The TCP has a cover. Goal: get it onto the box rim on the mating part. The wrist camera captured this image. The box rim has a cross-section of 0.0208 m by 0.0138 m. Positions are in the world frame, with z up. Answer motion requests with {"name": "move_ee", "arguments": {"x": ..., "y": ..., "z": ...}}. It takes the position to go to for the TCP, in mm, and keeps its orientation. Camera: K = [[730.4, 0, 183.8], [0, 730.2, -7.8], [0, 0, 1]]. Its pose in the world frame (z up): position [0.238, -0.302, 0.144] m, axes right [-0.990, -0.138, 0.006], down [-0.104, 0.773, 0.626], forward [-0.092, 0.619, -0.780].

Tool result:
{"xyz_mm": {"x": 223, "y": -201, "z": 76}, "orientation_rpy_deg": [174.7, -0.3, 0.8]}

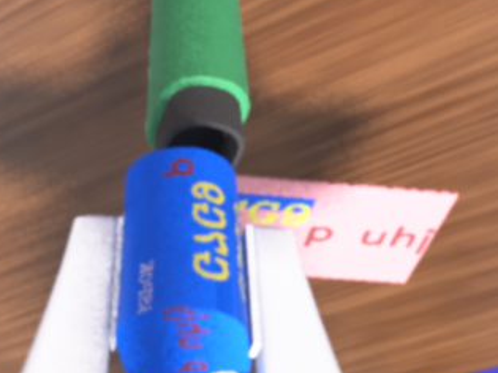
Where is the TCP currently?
{"x": 223, "y": -201, "z": 76}

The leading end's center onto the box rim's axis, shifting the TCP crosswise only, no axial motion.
{"name": "move_ee", "arguments": {"x": 220, "y": -200, "z": 76}}

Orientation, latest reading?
[174.7, -0.3, 0.8]
